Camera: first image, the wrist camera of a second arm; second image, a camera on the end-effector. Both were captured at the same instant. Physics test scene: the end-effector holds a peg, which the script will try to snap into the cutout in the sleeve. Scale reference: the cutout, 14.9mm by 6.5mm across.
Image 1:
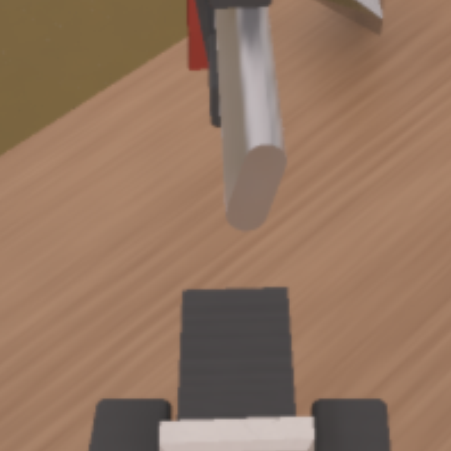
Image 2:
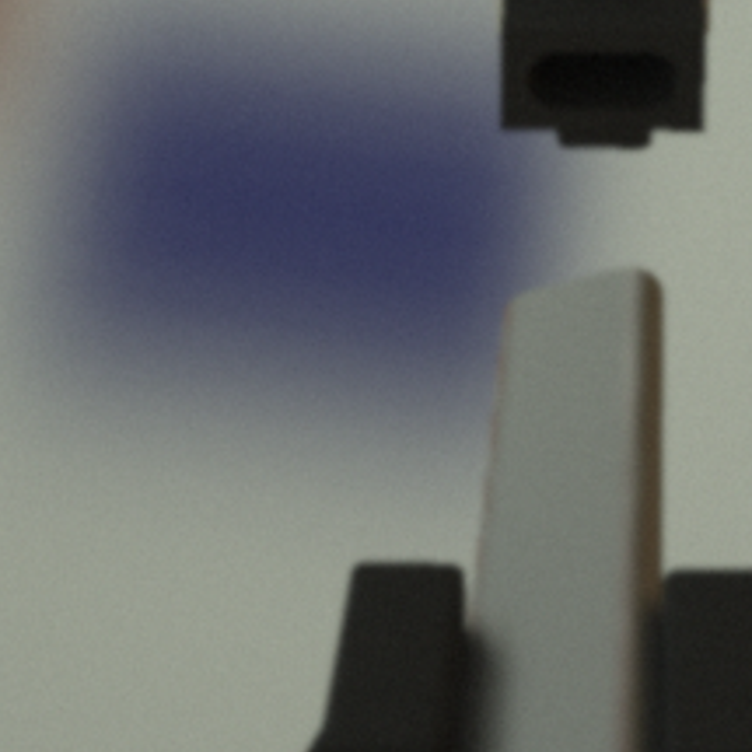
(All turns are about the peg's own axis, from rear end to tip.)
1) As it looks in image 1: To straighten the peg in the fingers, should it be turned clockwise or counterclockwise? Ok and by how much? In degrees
Counterclockwise, 18°
